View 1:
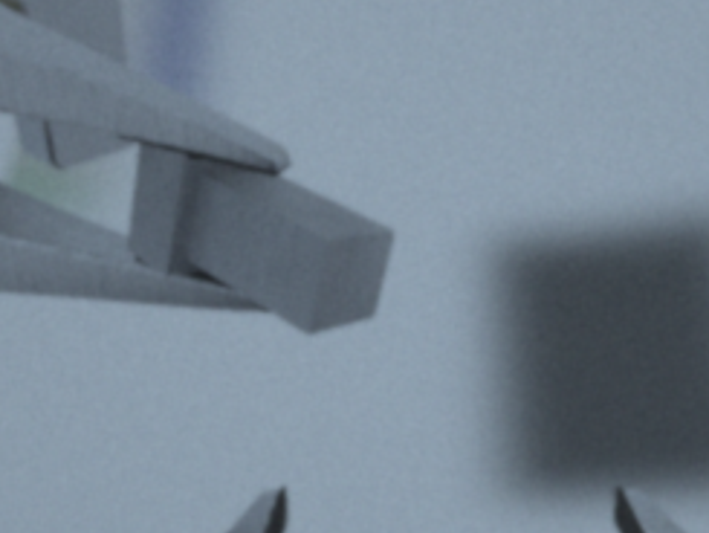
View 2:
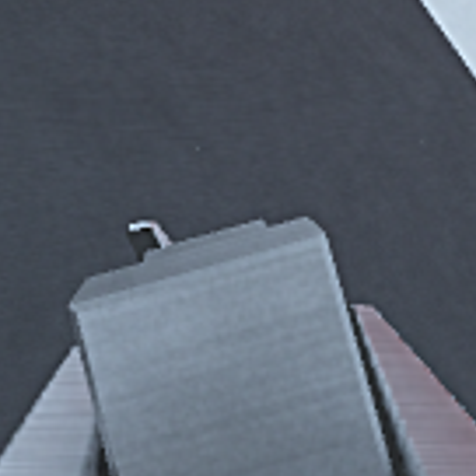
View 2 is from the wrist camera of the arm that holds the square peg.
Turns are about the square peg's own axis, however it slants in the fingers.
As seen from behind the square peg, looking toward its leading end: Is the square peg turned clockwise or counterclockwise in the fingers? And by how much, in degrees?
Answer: Counterclockwise, 15 deg
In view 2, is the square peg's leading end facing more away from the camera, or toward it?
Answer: Away
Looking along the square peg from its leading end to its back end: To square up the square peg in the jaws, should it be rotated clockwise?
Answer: No
